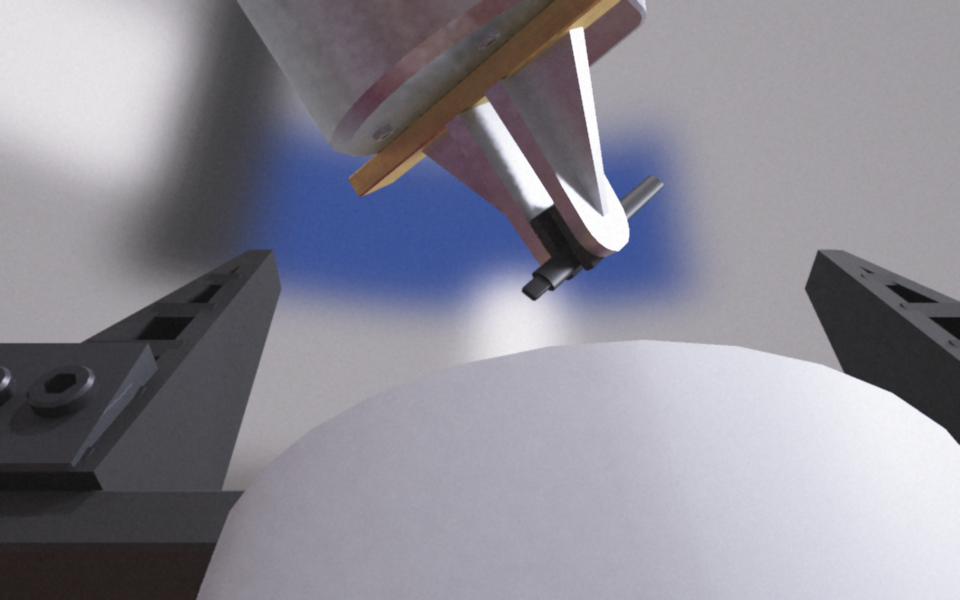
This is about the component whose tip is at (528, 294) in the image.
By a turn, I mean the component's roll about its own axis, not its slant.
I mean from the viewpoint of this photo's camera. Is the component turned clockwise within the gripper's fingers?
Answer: no
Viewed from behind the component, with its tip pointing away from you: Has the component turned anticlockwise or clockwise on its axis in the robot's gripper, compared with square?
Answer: clockwise
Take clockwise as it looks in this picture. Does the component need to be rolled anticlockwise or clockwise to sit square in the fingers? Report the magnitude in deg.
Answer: clockwise, 24.9°
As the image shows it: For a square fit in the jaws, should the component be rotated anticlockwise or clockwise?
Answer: clockwise
